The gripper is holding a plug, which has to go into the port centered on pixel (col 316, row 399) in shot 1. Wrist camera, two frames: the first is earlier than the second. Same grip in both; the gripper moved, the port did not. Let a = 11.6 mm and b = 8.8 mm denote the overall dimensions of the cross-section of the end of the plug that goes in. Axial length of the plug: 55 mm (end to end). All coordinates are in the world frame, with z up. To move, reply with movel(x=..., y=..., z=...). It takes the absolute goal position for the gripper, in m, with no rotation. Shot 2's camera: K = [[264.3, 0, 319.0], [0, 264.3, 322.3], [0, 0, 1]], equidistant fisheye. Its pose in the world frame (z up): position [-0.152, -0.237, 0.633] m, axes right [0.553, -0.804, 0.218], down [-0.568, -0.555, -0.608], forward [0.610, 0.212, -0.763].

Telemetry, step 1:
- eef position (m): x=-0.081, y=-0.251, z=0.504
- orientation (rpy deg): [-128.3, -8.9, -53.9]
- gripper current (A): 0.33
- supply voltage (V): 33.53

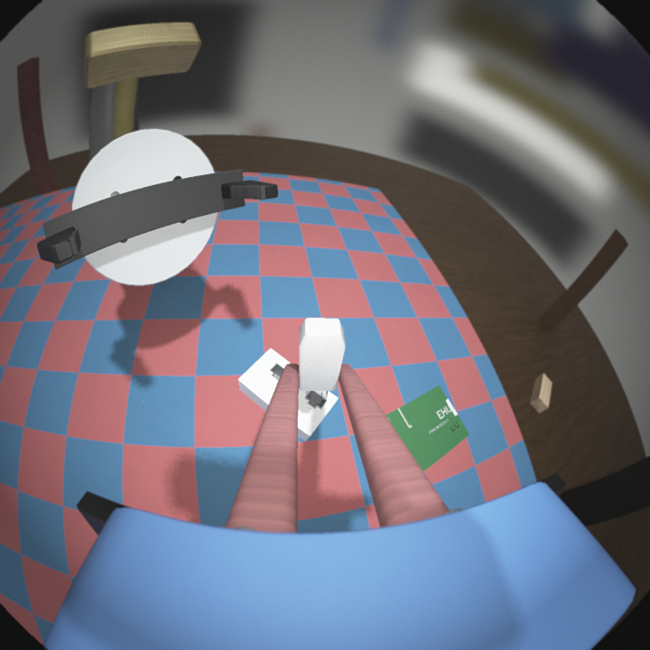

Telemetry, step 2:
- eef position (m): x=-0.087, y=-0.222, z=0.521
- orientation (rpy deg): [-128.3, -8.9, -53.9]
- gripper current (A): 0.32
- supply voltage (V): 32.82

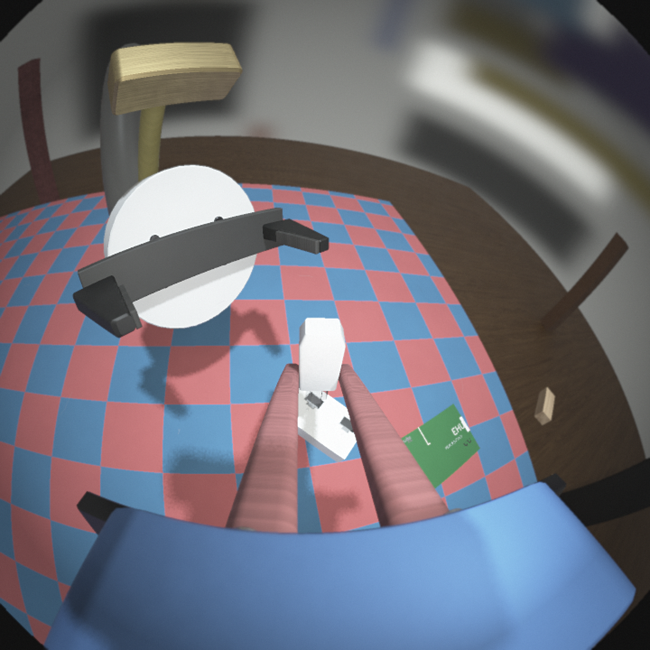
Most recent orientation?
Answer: [-128.3, -8.9, -53.9]
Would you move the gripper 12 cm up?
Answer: movel(x=-0.087, y=-0.222, z=0.641)
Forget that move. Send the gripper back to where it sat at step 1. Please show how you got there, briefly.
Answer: Now at x=-0.087, y=-0.222, z=0.521
Move by x=0.006, y=-0.029, z=-0.017
x: -0.087 + 0.006 = -0.081
y: -0.222 - 0.029 = -0.251
z: 0.521 - 0.017 = 0.504
Final answer: movel(x=-0.081, y=-0.251, z=0.504)
